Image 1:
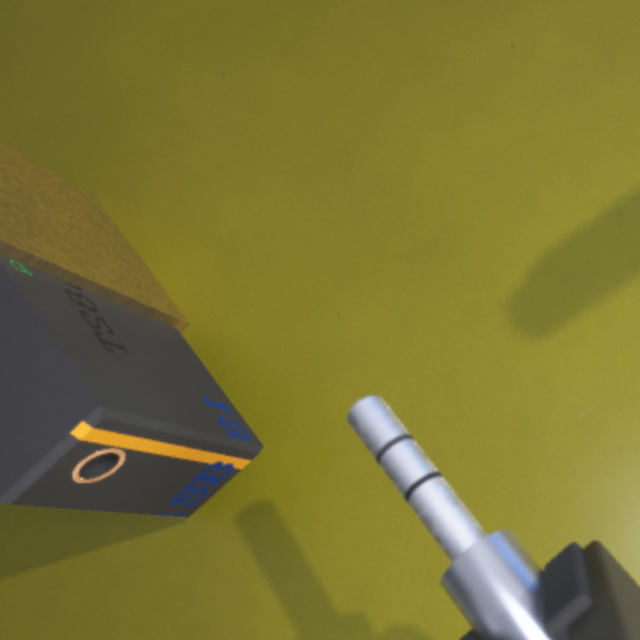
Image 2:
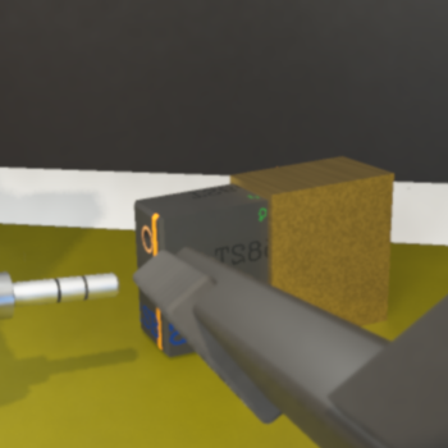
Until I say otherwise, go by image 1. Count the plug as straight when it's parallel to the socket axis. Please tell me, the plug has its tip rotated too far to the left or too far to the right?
Too far to the right.

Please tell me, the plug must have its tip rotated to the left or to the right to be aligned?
To the left.

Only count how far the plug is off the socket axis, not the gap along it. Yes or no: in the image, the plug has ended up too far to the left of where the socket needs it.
No

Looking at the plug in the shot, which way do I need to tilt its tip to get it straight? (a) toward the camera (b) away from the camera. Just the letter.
a

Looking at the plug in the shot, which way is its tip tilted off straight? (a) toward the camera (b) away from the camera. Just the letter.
b

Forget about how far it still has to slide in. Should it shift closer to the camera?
No

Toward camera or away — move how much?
20.7 mm away from the camera.

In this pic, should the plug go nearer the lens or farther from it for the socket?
Farther
